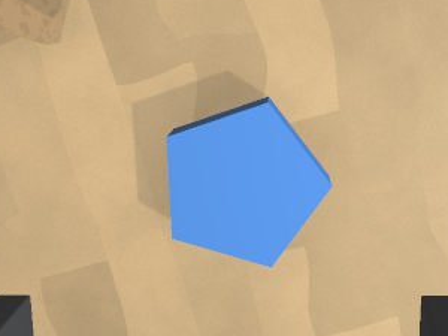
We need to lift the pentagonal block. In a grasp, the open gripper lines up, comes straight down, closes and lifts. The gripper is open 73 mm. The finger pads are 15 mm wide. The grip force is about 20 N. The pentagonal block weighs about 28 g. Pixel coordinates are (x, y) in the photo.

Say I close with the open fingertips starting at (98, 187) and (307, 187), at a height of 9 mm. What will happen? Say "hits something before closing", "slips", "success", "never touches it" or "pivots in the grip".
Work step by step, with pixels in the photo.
Way in: a finger hits the pentagonal block at (308, 169).
Answer: hits something before closing
